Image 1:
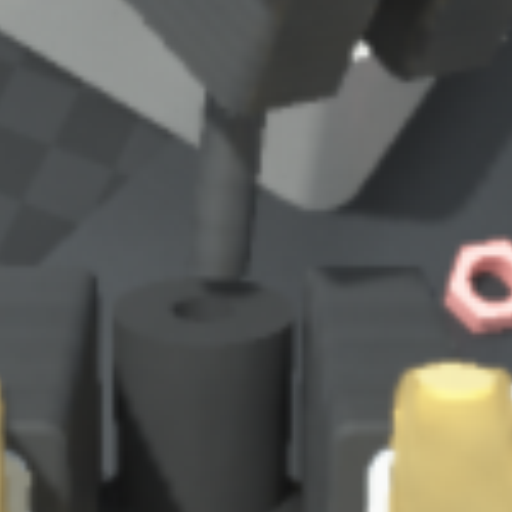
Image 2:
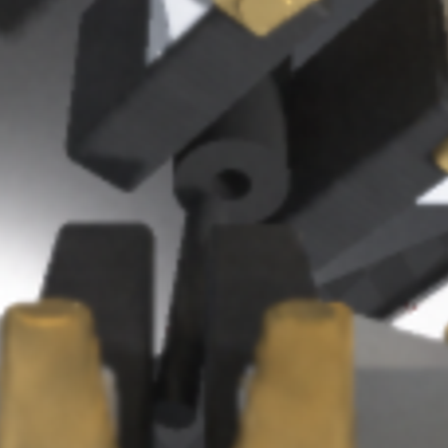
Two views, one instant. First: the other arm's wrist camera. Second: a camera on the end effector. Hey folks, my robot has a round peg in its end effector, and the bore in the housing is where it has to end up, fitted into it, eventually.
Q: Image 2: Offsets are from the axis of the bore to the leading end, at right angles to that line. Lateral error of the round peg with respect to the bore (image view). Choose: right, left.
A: Left
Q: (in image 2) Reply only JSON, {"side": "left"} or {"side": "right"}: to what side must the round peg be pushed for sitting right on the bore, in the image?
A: {"side": "right"}
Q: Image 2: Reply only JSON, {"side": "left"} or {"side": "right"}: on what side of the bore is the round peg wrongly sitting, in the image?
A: {"side": "left"}
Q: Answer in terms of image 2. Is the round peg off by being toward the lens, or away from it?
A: Away from the lens, 1.5 mm.
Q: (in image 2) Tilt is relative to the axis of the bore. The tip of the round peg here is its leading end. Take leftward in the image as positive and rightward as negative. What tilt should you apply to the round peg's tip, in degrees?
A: 7.0°
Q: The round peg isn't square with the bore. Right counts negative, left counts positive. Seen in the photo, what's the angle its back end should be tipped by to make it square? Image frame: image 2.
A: -7.0°
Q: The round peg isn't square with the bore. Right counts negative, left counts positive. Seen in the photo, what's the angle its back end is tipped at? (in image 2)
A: 7.0°
